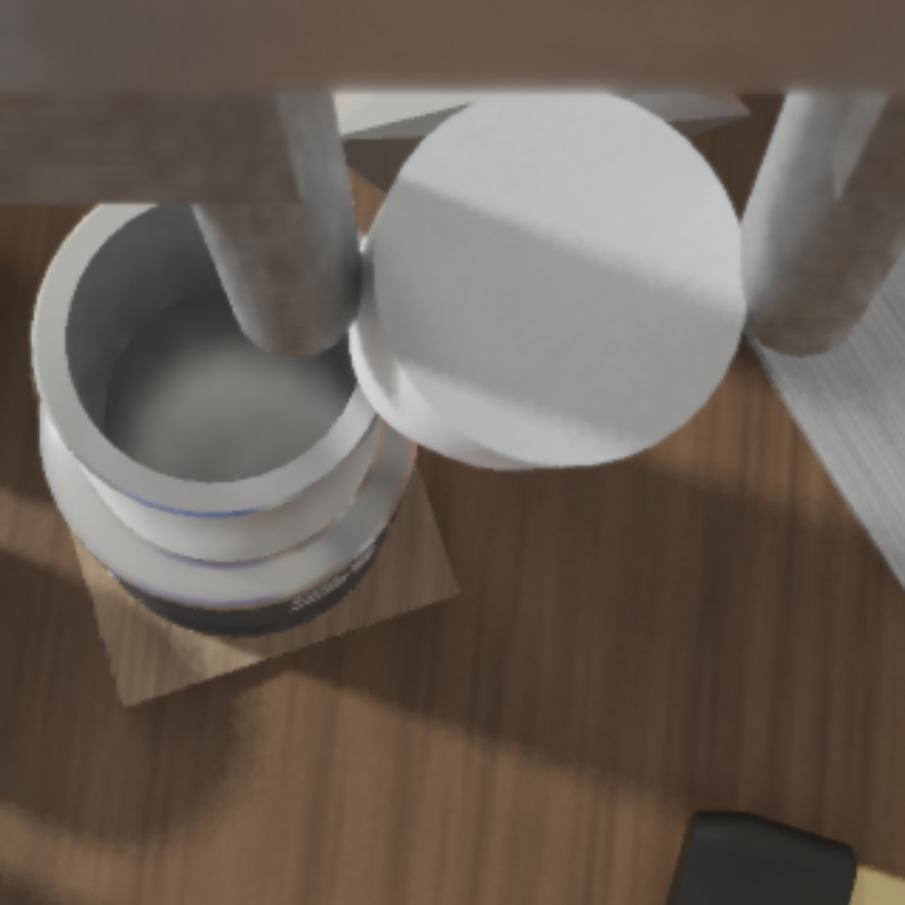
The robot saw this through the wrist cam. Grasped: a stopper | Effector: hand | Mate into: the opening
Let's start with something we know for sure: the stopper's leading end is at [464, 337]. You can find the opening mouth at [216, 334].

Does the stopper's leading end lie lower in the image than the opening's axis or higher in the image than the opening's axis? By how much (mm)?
0 mm
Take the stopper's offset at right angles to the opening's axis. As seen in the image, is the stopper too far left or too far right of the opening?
Too far right
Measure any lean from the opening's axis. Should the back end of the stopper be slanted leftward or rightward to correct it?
It should be slanted leftward.
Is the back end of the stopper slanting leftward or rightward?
It slants rightward.
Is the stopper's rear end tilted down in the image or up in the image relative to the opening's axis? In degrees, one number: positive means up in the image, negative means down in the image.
-5
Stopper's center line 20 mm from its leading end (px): [516, 303]
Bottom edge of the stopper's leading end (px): [462, 453]
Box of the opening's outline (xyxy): [66, 193, 364, 482]
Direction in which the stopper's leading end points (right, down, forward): [-0.20, 0.17, 0.96]
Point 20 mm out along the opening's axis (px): [206, 275]
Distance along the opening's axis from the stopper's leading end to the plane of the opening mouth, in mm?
Unclear when looking along the axis: roughly 0 to 13 mm. A side view would settle it.
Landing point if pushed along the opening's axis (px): [462, 343]
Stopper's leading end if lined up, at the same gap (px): [215, 328]
